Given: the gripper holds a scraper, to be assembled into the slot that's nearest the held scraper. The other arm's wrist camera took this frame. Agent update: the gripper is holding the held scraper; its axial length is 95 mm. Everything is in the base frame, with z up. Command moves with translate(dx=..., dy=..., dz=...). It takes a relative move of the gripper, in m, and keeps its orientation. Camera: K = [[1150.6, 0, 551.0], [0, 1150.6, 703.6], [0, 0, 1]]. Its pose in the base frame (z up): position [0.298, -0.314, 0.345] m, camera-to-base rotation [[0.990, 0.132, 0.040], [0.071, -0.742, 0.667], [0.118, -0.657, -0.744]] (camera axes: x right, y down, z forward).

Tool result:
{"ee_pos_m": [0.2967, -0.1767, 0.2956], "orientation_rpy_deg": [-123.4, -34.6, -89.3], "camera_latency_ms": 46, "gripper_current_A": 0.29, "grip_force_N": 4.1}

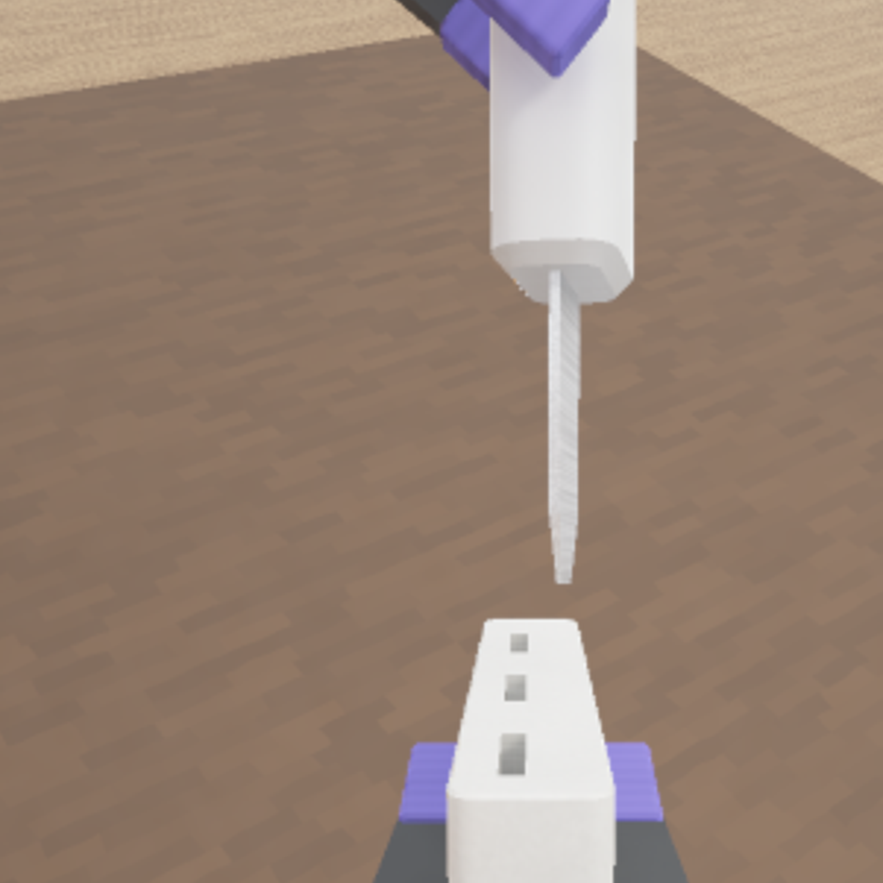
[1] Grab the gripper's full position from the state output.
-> [0.2967, -0.1767, 0.2956]
